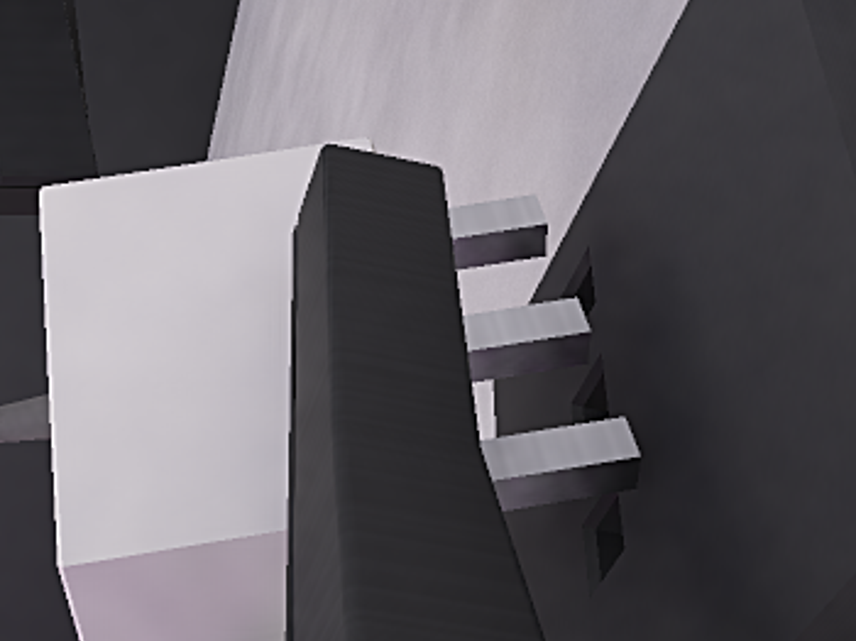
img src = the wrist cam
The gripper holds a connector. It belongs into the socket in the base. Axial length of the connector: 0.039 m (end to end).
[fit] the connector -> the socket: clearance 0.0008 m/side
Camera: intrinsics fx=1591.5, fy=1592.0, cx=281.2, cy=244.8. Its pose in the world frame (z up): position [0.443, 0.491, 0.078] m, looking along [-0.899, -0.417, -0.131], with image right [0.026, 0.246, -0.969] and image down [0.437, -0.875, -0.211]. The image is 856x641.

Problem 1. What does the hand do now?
Tilt the connector's tail end 21° up in the image and 5° toward the camera, pivoting on its leading end. Twist it 3° clockwise, as seen from its tail end. Shift the connector 6 mm down in the image and 5 mm away from the camera. Then guide it straight in.

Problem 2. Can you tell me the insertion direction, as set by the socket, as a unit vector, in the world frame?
[0.00, 0.00, -1.00]

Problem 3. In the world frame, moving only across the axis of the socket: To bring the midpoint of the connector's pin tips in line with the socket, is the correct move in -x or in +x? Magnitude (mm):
-x, 2 mm

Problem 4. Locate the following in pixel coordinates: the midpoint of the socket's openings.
[589, 410]

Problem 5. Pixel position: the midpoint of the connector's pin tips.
[582, 330]

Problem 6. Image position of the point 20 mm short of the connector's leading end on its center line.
[321, 372]

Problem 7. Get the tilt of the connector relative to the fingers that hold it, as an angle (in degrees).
81°

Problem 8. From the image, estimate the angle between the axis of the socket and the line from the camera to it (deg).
71°

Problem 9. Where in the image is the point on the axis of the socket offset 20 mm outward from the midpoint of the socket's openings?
[344, 359]

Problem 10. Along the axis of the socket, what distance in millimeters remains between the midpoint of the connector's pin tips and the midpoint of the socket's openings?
4 mm

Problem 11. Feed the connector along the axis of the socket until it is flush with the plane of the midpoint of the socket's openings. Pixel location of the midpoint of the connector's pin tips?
[626, 340]

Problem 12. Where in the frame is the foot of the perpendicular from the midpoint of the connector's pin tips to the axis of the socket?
[546, 401]
